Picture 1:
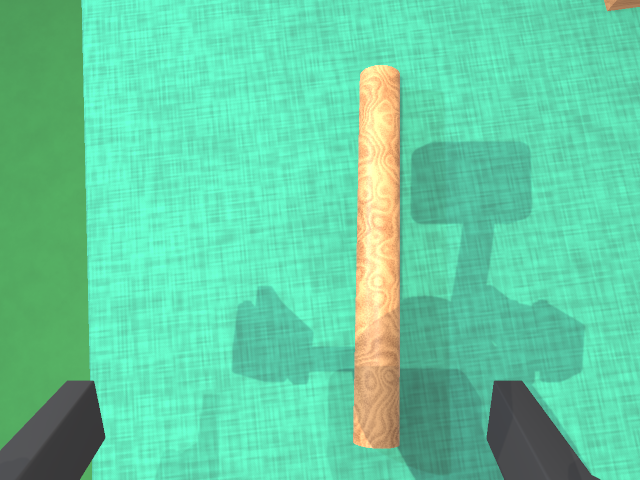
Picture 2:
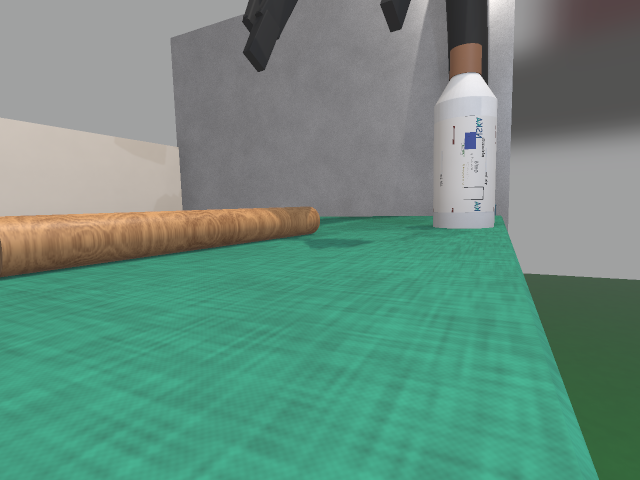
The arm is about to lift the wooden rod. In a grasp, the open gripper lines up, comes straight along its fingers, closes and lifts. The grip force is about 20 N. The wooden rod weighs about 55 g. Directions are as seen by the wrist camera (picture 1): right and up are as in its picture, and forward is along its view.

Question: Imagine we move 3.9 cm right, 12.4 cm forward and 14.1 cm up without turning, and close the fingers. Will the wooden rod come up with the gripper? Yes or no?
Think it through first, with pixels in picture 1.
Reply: Open fingertips: [280, 62] and [478, 60]
Their height above the table: 4.1 cm
Way in: clear.
Between the pads: nothing. They close 1.4 cm short of it.
Answer: No

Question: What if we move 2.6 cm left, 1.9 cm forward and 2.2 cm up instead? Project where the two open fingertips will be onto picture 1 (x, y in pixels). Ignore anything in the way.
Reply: [45, 316] and [383, 315]

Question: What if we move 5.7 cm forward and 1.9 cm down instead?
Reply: [168, 404] and [436, 405]

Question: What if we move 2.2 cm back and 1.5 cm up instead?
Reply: [54, 380] and [526, 380]

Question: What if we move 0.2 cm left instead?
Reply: [92, 410] and [482, 410]

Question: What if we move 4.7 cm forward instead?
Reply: [160, 364] and [444, 364]

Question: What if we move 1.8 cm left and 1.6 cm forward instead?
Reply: [64, 391] and [410, 391]
